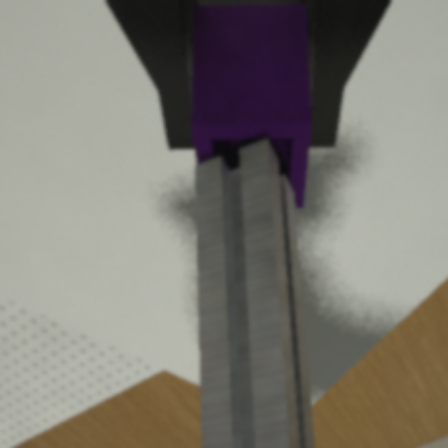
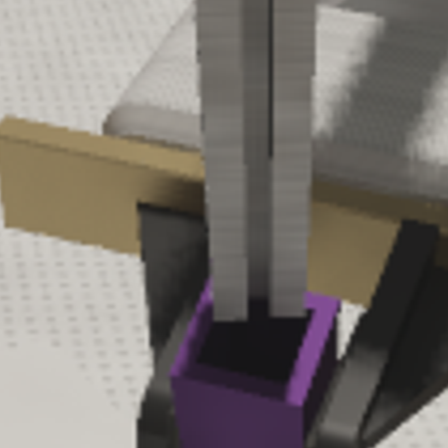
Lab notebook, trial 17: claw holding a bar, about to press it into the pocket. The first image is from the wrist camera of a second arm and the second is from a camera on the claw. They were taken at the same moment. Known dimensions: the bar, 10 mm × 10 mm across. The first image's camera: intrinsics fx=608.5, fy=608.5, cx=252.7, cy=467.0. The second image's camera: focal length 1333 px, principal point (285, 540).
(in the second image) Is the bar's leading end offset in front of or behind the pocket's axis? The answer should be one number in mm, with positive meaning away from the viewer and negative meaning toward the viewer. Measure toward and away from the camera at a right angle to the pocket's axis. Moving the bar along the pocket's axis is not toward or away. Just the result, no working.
3.6
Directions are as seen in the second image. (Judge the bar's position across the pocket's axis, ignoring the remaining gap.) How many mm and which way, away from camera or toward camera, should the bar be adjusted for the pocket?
3.6 mm toward the camera.
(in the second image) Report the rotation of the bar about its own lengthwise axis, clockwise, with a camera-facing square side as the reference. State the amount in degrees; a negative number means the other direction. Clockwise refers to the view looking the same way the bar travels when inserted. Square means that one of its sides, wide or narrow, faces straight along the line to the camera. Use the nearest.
-4
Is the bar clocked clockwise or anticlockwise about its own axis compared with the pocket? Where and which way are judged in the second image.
Anticlockwise
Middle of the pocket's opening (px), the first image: (252, 170)
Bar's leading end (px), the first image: (245, 180)
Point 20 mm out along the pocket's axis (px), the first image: (253, 293)
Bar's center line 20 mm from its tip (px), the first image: (253, 312)
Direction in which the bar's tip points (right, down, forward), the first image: [-0.05, -0.95, 0.30]
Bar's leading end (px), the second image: (256, 282)
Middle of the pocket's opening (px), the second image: (255, 336)
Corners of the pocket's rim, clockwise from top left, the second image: (225, 289), (315, 310), (287, 384), (195, 362)
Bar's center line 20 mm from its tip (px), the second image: (254, 153)
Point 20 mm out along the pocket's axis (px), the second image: (247, 215)
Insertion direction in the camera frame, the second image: [0.02, 0.47, 0.88]
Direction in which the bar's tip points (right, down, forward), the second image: [-0.01, 0.46, 0.89]
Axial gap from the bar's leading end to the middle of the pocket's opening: 5.0 mm
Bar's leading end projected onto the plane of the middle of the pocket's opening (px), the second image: (258, 310)
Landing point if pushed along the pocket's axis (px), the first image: (245, 150)
